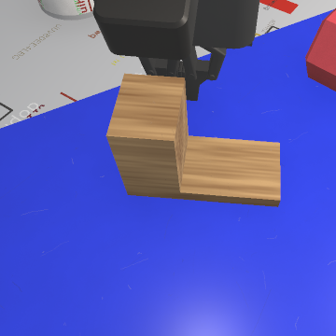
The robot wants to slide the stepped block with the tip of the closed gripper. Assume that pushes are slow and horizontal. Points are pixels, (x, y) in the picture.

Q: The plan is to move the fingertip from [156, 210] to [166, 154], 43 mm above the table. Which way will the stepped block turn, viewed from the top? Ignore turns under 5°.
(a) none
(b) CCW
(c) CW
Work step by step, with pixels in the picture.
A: In the picture, it goes mostly up.
The center of mass is at [171, 147]. Projected to the push's height, it's at [169, 131].
The push's line passes through the center of mass.
Pushing up, through the center of mass, slides it with almost no turn.
Answer: a
